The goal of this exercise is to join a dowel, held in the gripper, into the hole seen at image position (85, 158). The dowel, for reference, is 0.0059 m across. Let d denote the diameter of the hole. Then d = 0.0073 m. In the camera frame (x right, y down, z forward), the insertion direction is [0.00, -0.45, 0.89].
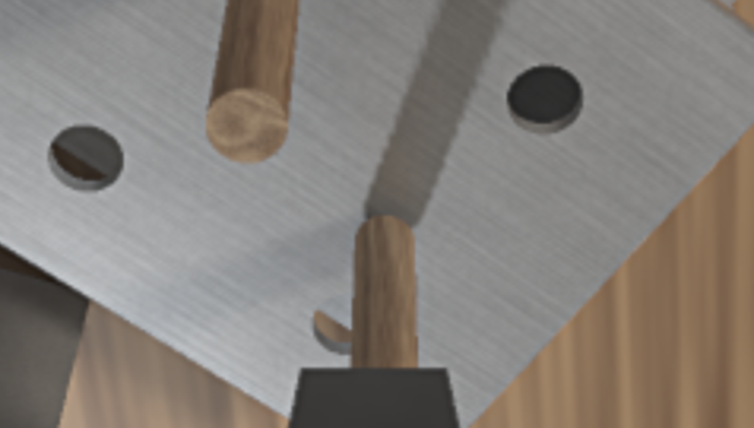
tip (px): [384, 242]
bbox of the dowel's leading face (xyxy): [354, 215, 414, 268]
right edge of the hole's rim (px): [123, 163]
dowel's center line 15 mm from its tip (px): [384, 321]
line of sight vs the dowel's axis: 28°
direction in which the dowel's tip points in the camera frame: [0.01, -0.43, 0.90]
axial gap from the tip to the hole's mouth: 2.0 mm
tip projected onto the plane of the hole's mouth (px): [384, 231]
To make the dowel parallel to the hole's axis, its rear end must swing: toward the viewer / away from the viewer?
away
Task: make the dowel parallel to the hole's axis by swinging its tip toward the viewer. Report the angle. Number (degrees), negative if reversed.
2
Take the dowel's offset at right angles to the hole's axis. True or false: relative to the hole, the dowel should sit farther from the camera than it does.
False
